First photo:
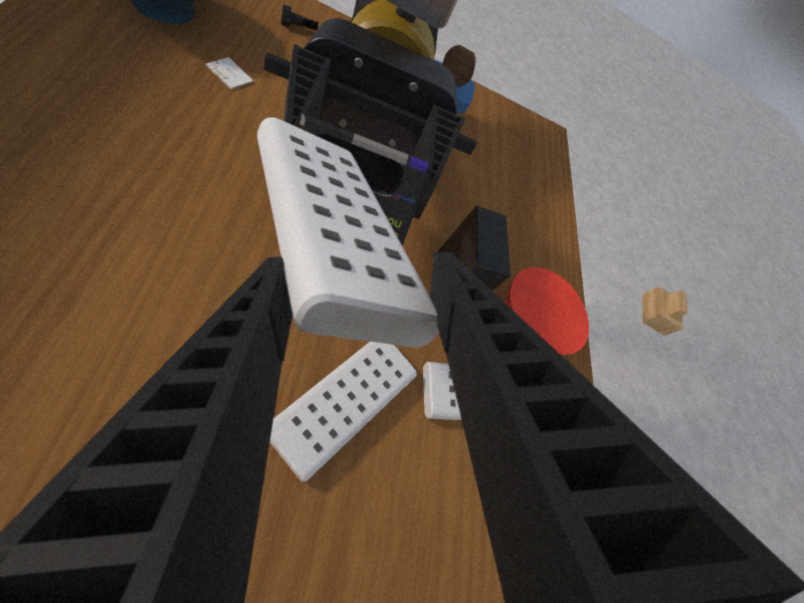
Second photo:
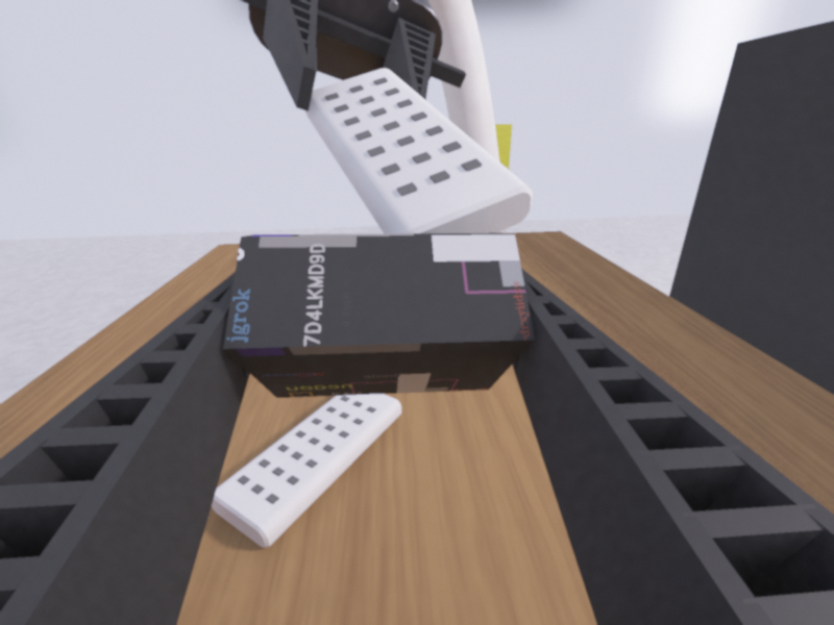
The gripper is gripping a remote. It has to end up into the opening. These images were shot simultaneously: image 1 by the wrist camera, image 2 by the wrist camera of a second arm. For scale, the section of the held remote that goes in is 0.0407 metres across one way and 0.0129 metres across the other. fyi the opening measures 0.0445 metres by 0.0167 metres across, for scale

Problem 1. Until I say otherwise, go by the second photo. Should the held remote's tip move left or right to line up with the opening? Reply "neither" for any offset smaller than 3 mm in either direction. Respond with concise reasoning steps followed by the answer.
Tip at [470, 229], opening at [391, 258]
Gap along the axis ≈ 8.9 mm
Pushed straight in, it lands at [473, 257]
Its miss has a component of 82.2 px right
Scale that way ≈ 3.88 px/mm
Offset = 82.2 / 3.88 = 21.2 mm
Answer: Left
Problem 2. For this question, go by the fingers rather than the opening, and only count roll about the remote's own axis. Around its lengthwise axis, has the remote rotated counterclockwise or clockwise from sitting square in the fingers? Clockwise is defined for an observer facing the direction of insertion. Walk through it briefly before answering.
Across its tip, its midline runs from [405, 255] to [530, 204]
Square in the fingers, that would run from [409, 222] to [519, 234]
So it's rolled about 30° clockwise
Answer: Clockwise
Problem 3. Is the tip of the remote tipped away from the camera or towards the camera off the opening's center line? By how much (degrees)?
14° towards
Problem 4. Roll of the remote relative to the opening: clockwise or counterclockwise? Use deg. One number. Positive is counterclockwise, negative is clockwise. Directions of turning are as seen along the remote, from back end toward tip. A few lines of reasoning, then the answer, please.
Across its tip, its midline runs from [405, 255] to [530, 204]
Matched to the opening, that would run from [404, 248] to [529, 211]
So it's rolled about 7° clockwise
Answer: -7
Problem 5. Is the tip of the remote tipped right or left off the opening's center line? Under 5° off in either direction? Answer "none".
Right
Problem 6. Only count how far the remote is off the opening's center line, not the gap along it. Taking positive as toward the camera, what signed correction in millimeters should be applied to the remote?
+2.9 mm
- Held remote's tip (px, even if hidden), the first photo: [307, 148]
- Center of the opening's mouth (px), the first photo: [356, 166]
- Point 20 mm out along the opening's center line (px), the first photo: [356, 169]
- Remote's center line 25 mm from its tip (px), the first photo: [318, 176]
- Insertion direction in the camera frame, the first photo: [-0.11, -0.38, 0.92]
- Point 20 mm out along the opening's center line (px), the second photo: [389, 197]
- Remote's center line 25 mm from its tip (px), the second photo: [429, 183]
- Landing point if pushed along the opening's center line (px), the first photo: [310, 148]
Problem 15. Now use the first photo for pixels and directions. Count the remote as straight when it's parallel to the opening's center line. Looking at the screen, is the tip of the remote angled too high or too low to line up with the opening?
Too high
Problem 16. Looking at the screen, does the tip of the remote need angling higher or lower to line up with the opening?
Lower
